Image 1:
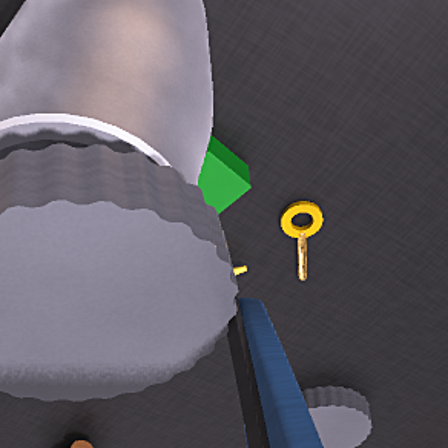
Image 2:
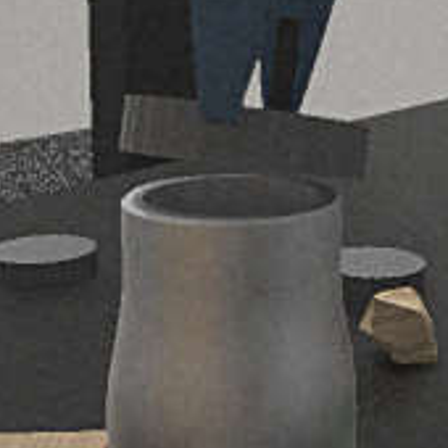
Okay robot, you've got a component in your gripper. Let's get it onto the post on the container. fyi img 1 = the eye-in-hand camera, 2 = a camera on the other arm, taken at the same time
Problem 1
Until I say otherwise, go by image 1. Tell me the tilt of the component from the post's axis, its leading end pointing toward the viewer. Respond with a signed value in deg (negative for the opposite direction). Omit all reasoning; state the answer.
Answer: 4
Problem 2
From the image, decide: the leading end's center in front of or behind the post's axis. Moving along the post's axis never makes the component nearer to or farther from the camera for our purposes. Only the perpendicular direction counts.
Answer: Behind
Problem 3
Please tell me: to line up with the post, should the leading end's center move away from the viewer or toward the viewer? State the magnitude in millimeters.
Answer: Toward, 1.4 mm
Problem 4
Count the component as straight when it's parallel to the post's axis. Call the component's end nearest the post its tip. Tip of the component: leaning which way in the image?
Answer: Left
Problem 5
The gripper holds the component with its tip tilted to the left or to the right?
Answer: The tip is tilted to the left.
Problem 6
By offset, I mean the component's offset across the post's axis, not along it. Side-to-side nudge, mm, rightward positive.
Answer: -2.8 mm
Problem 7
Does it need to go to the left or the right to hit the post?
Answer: left
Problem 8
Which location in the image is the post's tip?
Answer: [62, 233]
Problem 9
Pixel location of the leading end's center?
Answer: [69, 267]
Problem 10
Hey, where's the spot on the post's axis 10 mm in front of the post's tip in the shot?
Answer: [52, 270]
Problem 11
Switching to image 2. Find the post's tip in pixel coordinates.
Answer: [233, 194]
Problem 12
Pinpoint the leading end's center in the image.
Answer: [243, 164]
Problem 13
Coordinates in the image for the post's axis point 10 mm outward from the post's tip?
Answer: [233, 152]
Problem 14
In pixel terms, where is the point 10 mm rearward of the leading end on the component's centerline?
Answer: [248, 122]
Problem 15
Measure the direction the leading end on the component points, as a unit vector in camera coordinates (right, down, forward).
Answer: [-0.12, 0.99, -0.03]
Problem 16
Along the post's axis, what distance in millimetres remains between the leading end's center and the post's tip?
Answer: 6.7 mm
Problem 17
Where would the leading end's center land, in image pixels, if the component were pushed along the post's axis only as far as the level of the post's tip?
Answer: [243, 192]
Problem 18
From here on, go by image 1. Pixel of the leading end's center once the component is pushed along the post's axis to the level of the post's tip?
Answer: [75, 242]
